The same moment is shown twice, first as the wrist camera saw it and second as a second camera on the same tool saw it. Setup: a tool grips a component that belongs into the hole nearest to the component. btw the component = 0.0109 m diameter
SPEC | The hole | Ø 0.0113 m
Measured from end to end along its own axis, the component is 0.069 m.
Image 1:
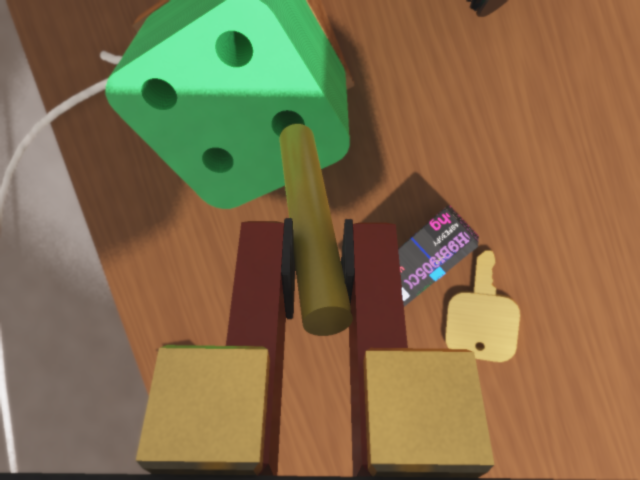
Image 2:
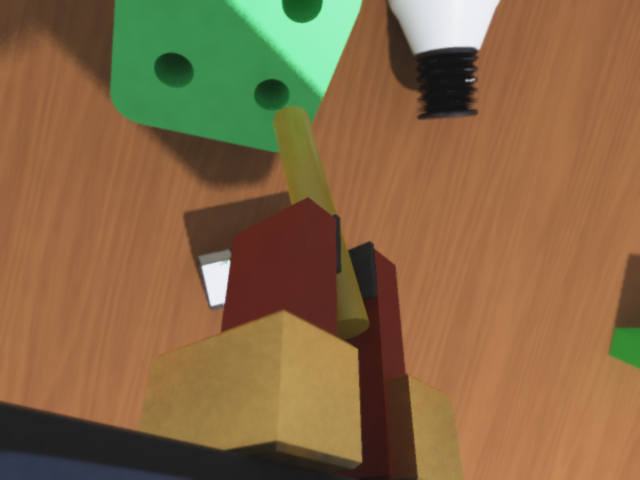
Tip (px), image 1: (296, 139)
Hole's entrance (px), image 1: (288, 125)
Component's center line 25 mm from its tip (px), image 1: (305, 190)
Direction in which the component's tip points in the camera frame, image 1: [-0.13, -0.71, 0.69]
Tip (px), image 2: (290, 120)
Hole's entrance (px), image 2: (271, 95)
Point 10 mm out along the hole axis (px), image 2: (273, 113)
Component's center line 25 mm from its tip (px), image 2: (307, 182)
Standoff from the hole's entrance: 0.0132 m
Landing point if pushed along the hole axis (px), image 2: (287, 95)
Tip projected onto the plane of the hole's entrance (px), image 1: (298, 116)

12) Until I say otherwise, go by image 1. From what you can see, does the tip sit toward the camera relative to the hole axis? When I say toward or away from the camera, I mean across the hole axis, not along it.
Yes

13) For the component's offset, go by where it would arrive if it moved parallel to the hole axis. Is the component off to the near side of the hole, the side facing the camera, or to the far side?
near

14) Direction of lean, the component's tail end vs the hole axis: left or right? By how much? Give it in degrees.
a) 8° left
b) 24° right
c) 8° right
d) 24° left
c

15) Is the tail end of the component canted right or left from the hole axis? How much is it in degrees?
8° right

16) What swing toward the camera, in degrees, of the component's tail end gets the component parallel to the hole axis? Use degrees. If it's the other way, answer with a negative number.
-1

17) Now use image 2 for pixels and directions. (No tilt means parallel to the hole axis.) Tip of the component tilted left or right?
Left

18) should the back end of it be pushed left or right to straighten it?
left
